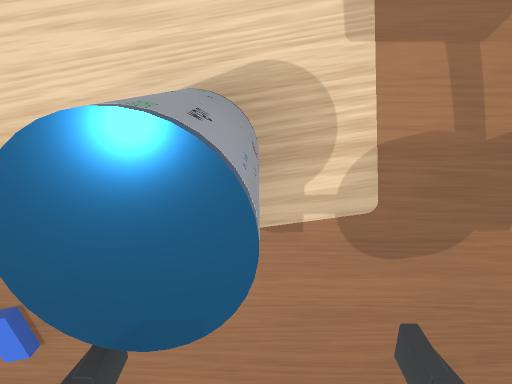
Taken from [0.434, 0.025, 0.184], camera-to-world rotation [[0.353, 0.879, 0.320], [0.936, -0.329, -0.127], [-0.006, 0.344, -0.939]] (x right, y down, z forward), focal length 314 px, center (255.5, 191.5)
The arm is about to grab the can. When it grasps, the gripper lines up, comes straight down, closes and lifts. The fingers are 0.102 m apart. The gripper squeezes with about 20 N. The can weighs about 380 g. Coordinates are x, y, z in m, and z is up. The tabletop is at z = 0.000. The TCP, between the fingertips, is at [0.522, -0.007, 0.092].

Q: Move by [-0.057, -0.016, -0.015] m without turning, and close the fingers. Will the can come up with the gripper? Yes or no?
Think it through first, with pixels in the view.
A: Open fingertips: [28, 209] and [303, 207]
Their height above the table: 0.077 m
Way in: clear.
The fingers overlap it by 0.033 m from their tips.
Width at the pads: 0.073 m
Once gripped, the pads press on it head-on.
Weight: about 380 g
Center of mass: [173, 182], 0.003 m horizontally from the middle of where it's gripped
The pads can hold that.
Answer: Yes
